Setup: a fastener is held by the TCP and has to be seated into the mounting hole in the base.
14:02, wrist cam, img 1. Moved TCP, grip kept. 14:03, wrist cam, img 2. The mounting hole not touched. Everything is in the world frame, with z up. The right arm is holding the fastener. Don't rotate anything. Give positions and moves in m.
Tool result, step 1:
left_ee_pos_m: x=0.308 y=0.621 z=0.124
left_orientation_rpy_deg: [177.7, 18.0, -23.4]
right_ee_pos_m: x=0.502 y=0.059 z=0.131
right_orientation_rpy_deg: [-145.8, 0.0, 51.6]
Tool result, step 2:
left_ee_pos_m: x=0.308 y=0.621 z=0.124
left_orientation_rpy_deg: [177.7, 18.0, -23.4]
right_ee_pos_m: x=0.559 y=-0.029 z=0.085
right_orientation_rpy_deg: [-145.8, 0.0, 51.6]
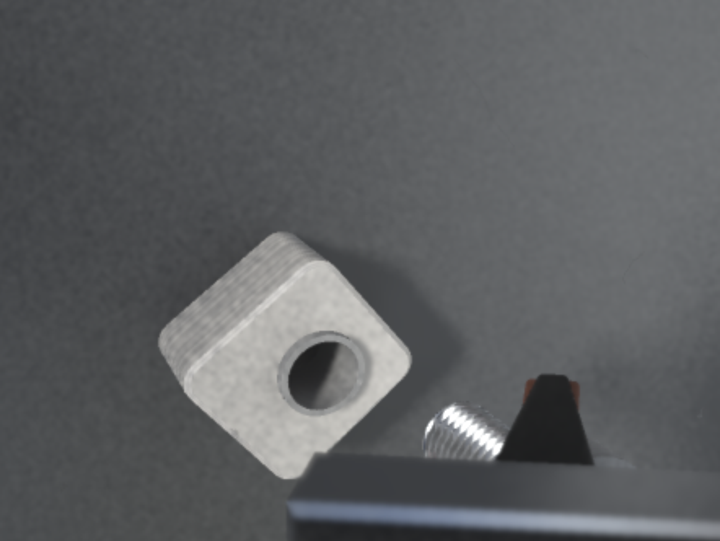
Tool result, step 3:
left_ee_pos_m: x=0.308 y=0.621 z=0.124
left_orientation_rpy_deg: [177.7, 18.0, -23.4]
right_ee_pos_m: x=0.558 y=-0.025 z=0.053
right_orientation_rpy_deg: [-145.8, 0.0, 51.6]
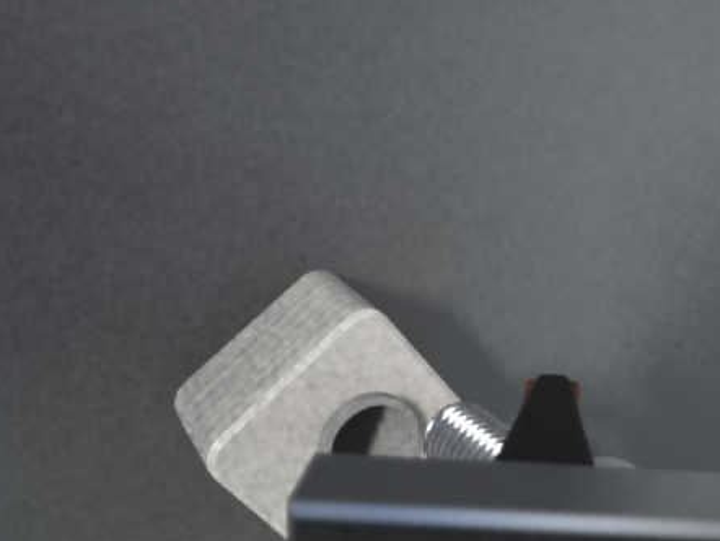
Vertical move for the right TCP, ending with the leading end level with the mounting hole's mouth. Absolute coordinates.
x=0.558 y=-0.025 z=0.049
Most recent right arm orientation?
[-145.8, 0.0, 51.6]
